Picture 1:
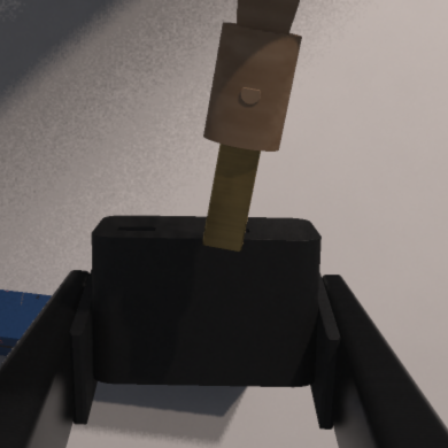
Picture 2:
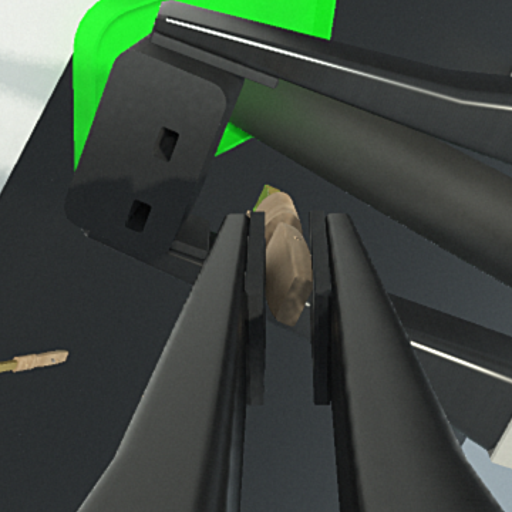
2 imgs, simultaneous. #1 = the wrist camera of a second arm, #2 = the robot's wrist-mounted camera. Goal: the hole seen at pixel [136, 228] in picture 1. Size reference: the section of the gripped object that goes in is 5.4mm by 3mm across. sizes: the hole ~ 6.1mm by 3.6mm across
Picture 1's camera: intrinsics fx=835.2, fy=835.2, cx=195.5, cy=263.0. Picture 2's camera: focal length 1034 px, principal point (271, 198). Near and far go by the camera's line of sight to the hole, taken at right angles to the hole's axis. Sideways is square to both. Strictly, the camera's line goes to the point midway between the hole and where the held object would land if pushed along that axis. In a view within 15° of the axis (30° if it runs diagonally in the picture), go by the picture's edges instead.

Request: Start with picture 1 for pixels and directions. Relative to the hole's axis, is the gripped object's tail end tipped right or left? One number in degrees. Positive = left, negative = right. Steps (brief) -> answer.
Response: Tip at (222, 245)
30 mm back along its center line: (264, 19)
If it were straight, that would be at (226, 16)
The difference has a component of 34.9 px right
At about 7.91 px/mm, that's 34.9 / 7.91 = 4.4 mm
Its tail end leans asin(4.4 / 30) = 8° that way, so its tip points left
Final answer: -8

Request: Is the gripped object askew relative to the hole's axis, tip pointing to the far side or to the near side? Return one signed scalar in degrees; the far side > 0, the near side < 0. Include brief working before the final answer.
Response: If it were straight, the gripped object would be seen about 79° from end-on
It's seen about 71° from end-on
Its tail end leans 79 - 71 = 8° to the near side, so its tip points to the far side
Final answer: 8

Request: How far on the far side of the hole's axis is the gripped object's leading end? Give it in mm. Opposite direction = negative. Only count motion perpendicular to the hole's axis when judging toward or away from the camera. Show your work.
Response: Picture 1: tip at (222, 245), hole at (136, 228)
Picture 2: tip at (266, 200), hole at (138, 216)
Let g be the gap along the axis, d the offset away from picture 1's camera, and s the offset to the right in picture 1
s ≈ 12.6 mm
In picture 1 it looks -2.2 mm out along the axis: 0.99 g + 0.17 d - 0.01 s = -2.2
In picture 2 it looks 16.9 mm across the axis (right is positive): -0.96 d - 0.28 s = 16.9
Solving: g = 1.6 mm, d = -21.3 mm
Final answer: -21.3

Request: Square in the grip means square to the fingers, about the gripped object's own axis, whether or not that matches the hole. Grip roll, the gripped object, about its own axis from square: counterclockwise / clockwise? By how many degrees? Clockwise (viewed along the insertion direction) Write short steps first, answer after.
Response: Across its tip, its midline runs from (202, 241) to (241, 248)
Square in the fingers, that would run from (203, 244) to (239, 245)
So it's rolled about 25° clockwise
Final answer: clockwise, 25 degrees

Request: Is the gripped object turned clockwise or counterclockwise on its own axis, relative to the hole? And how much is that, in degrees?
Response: clockwise, 3 degrees

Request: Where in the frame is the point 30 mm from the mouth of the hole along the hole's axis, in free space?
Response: (136, 36)

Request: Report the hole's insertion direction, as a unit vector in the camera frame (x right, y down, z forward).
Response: [-0.01, 0.98, 0.21]

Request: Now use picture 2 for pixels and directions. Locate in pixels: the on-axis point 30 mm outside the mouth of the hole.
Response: (92, 277)

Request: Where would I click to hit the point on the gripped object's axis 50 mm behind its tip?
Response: (290, 285)

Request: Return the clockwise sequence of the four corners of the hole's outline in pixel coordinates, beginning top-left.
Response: (134, 198), (152, 205), (141, 233), (123, 226)

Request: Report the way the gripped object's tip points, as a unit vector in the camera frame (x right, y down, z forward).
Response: [-0.07, -0.23, 0.97]

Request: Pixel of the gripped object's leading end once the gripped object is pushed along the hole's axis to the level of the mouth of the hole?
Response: (267, 197)

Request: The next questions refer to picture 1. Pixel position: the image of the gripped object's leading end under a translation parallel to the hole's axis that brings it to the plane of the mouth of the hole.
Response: (221, 256)

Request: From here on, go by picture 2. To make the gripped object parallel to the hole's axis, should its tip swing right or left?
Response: right

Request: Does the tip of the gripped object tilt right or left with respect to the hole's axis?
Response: left
